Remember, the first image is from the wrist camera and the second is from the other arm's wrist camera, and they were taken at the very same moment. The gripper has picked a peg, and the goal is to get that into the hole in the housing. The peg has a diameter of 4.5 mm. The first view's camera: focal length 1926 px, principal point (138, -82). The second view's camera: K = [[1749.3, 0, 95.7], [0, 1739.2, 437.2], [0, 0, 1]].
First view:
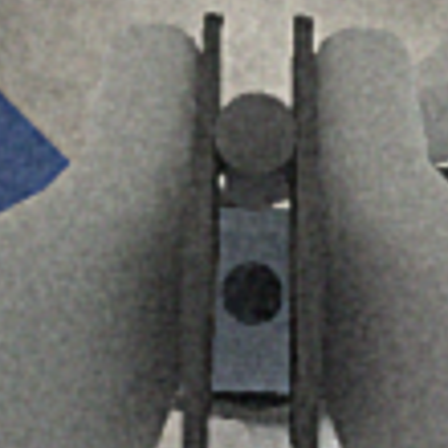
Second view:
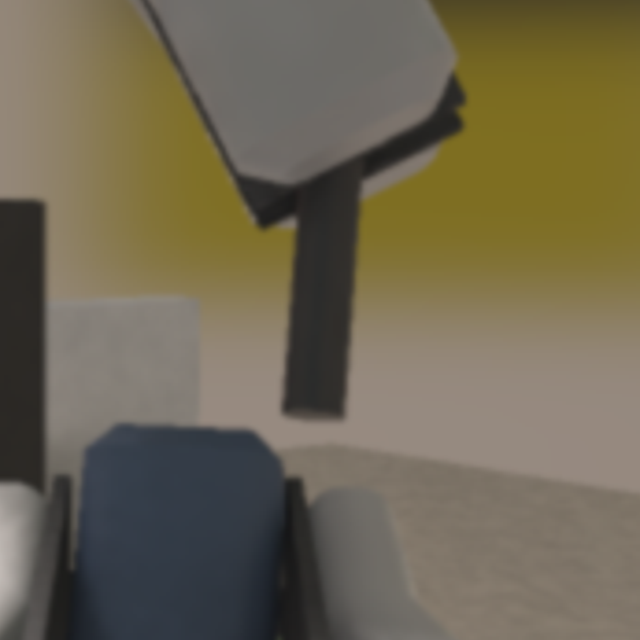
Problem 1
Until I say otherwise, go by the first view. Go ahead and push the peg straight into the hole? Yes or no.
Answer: No. Tilt the peg's back end 6.6° left, pivoting on its tip. Shift the peg 0.5 mm left and 8.2 mm down in the image. Then slide it straight in.
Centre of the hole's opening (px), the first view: (252, 293)
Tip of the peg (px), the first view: (254, 181)
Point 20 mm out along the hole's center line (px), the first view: (217, 297)
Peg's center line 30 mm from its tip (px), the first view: (255, 147)
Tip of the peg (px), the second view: (313, 416)
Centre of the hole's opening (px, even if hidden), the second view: (194, 443)
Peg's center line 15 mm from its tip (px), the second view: (328, 209)
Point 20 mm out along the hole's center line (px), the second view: (213, 182)
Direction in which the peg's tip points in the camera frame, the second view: [-0.09, 0.99, -0.14]
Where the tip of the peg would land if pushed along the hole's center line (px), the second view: (311, 446)
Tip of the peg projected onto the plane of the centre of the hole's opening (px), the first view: (258, 182)
